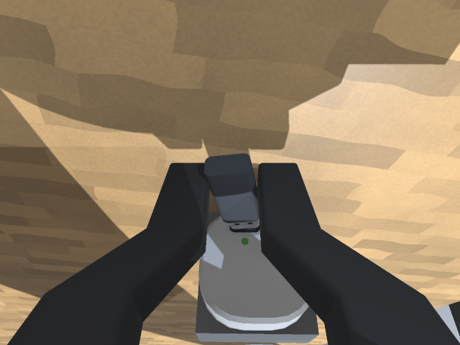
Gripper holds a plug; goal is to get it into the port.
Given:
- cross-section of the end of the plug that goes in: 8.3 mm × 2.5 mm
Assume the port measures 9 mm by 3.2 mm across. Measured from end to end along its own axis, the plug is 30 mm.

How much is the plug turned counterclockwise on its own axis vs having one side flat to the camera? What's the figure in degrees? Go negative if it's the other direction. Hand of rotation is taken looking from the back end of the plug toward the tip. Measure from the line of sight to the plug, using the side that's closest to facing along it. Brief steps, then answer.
Across its tip, its midline runs from (230, 225) to (259, 223)
Square to the camera, that would run from (231, 228) to (258, 220)
So it's rolled about 14° clockwise
Final answer: -14
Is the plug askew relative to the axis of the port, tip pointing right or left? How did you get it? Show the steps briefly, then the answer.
Tip at (244, 224)
20 mm back along its center line: (234, 188)
If it were straight, that would be at (247, 187)
The difference has a component of 12.9 px left
At about 4.19 px/mm, that's 12.9 / 4.19 = 3.1 mm
Its back end leans asin(3.1 / 20) = 9° that way, so its tip points right
Final answer: Right
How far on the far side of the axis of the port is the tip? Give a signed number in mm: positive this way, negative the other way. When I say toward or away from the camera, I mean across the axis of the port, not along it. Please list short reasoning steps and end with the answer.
Tip at (244, 224), port at (244, 227)
Gap along the axis ≈ 2.1 mm
Pushed straight in, it lands at (244, 228)
Its miss has a component of 0.5 px to the near side
Scale that way ≈ 3.11 px/mm
Offset = 0.5 / 3.11 = 0.2 mm
Final answer: -0.2
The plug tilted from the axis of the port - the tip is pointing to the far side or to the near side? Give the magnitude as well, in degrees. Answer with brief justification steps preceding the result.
Tip at (244, 224)
20 mm back along its center line: (234, 188)
If it were straight, that would be at (247, 187)
The difference has a component of 1.4 px to the near side
At about 3.54 px/mm, that's 1.4 / 3.54 = 0.4 mm
Its back end leans asin(0.4 / 20) = 1° that way, so its tip points to the far side
Final answer: 1° to the far side
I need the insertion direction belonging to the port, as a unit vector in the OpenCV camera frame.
[0.01, 0.58, 0.82]
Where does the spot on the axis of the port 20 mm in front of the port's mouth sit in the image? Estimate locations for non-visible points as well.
(246, 191)
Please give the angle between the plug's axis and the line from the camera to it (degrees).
26
